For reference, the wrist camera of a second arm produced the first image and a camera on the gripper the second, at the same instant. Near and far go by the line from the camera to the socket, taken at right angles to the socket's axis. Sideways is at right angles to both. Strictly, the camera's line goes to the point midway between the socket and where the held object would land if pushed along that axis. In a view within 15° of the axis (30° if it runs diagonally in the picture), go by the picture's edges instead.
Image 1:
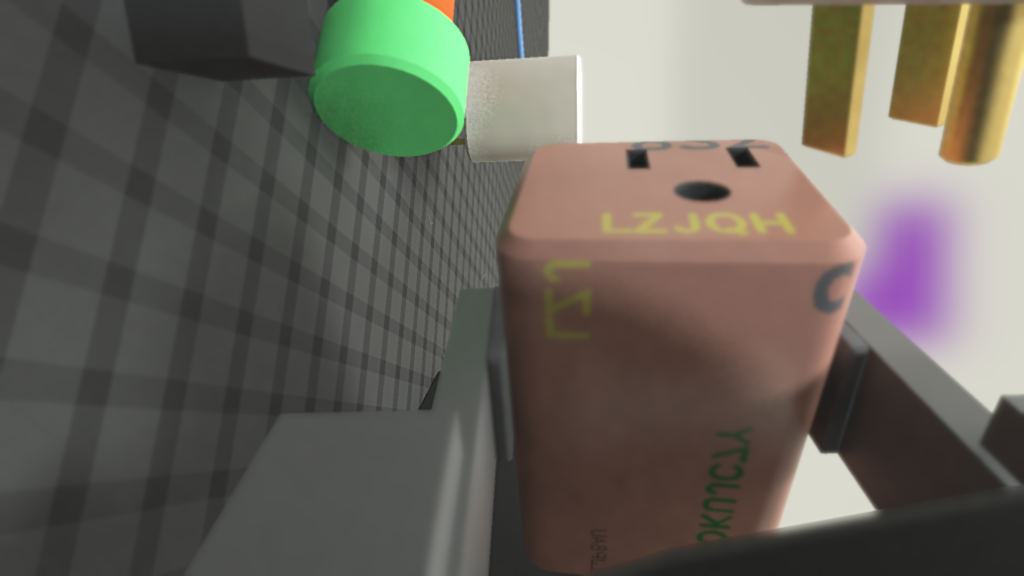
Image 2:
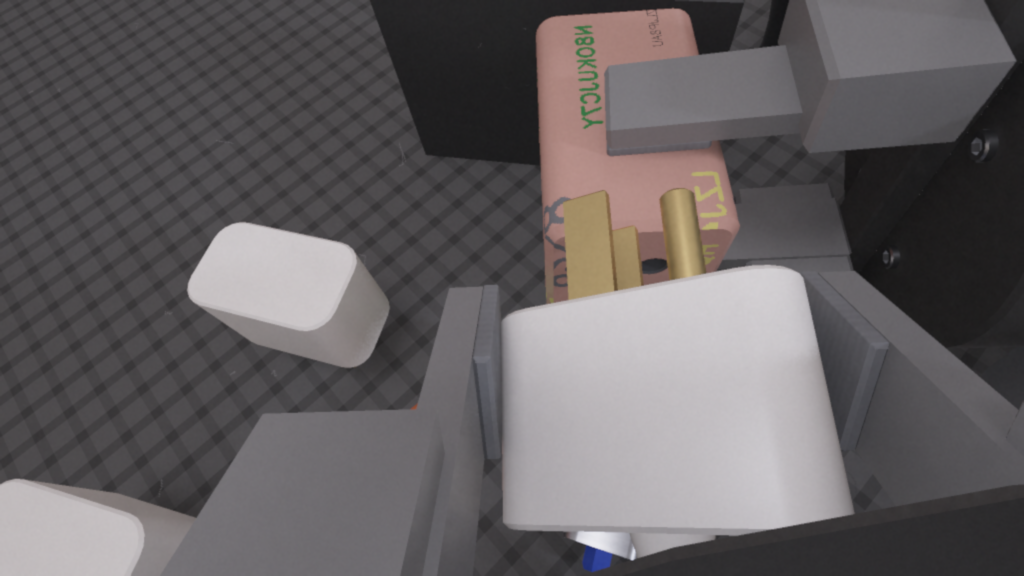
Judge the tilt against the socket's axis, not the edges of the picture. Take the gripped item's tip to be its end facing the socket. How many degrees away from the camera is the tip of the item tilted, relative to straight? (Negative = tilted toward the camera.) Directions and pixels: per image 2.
-7°
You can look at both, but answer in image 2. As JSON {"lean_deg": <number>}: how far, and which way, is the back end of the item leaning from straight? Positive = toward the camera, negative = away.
{"lean_deg": -7}
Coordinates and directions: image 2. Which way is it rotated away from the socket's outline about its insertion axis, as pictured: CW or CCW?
CCW
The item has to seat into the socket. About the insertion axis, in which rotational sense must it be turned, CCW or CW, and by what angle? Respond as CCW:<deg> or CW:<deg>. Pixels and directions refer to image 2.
CW:26
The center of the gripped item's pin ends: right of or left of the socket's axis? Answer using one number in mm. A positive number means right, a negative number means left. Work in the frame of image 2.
+3.6
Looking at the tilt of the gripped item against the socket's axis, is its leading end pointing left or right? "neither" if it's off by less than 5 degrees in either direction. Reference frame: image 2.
neither
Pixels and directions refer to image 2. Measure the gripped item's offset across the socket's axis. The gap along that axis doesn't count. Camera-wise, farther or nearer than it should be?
Nearer
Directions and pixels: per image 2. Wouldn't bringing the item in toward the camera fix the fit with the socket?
No
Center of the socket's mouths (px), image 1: [694, 172]
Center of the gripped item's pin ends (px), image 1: [912, 146]
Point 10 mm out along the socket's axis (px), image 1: [704, 83]
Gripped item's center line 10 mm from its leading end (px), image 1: [930, 49]
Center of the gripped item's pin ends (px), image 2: [635, 205]
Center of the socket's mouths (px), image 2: [620, 267]
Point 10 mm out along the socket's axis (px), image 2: [625, 317]
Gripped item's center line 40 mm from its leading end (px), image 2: [668, 502]
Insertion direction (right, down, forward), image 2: [-0.01, -0.89, 0.46]
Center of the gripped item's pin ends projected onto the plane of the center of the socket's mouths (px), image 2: [633, 191]
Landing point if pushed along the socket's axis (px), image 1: [905, 167]
